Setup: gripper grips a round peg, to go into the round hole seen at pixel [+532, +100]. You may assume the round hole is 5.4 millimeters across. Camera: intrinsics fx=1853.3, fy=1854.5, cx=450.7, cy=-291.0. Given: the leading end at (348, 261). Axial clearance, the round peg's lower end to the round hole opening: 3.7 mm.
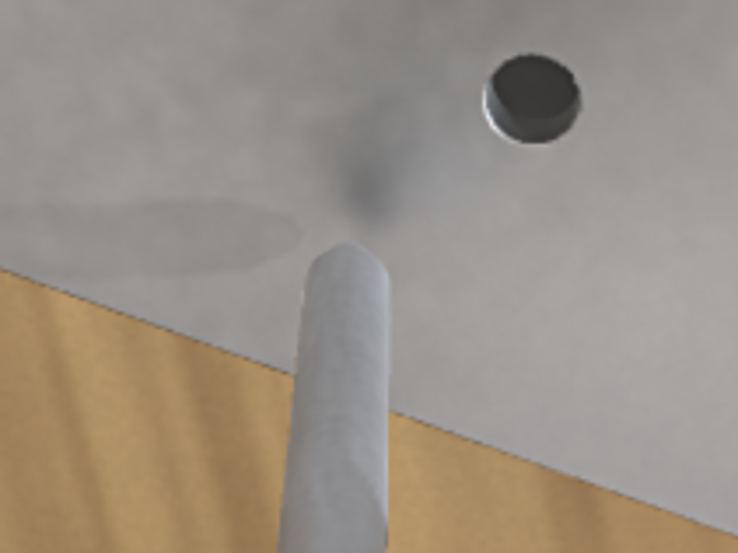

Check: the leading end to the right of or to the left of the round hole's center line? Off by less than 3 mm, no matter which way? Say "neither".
Left

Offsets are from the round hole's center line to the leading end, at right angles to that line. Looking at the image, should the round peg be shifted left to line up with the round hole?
No
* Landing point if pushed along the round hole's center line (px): (358, 231)

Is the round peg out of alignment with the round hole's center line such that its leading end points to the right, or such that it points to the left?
Left

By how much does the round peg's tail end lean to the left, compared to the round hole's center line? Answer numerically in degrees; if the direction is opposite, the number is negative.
-7
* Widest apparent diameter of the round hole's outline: 95 px
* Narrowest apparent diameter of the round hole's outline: 88 px
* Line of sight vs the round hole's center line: 22 deg
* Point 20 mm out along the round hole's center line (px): (507, 267)
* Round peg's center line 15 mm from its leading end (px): (339, 410)
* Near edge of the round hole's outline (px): (543, 57)
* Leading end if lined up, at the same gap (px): (528, 127)
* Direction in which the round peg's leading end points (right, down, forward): [-0.03, -0.18, 0.98]

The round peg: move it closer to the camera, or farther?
Closer
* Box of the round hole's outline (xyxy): [485, 56, 579, 145]
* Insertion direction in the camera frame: [0.10, -0.18, 0.98]
